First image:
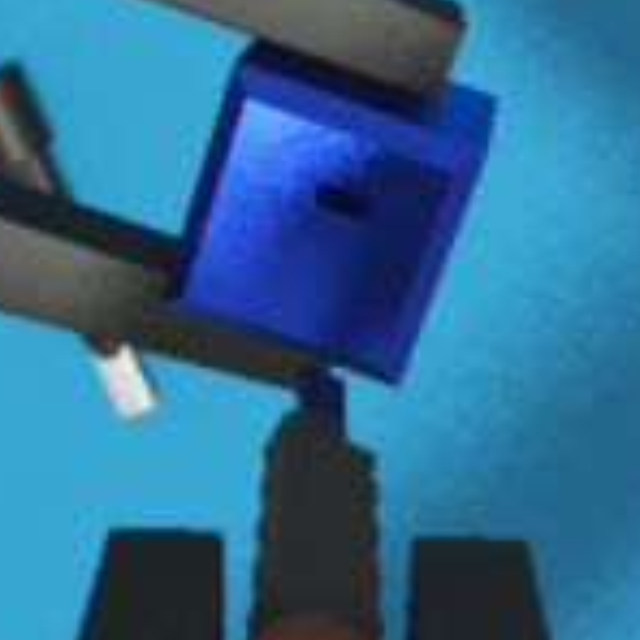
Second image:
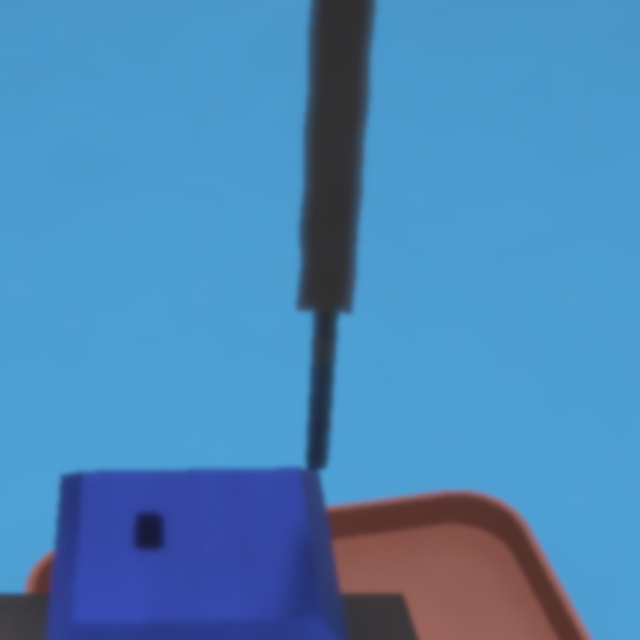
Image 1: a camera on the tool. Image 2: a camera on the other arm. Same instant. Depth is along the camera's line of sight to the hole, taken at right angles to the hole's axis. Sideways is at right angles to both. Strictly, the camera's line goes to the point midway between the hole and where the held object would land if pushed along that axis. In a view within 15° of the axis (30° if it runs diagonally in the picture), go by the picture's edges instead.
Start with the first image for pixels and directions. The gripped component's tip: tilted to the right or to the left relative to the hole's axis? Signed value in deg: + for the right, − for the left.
-7
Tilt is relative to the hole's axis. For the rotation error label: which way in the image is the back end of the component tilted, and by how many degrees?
Right, 7°
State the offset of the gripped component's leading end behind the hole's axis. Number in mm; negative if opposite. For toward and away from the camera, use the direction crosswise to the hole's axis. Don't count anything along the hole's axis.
11
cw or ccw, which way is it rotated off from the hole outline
cw
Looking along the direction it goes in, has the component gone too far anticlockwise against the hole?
No
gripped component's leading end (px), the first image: (322, 377)
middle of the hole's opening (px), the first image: (342, 203)
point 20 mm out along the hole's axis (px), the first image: (301, 295)
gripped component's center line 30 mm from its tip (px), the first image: (315, 597)
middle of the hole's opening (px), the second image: (149, 529)
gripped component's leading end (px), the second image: (317, 457)
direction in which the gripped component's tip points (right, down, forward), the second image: [0.00, 0.84, 0.54]
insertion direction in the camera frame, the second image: [0.00, 0.77, 0.64]
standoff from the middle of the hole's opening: 4 mm
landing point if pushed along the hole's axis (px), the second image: (314, 500)
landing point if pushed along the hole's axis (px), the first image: (328, 358)
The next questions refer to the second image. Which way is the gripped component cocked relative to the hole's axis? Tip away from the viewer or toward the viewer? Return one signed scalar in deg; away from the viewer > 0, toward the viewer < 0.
-7
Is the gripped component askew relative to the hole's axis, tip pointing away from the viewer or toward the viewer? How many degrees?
toward, 7°
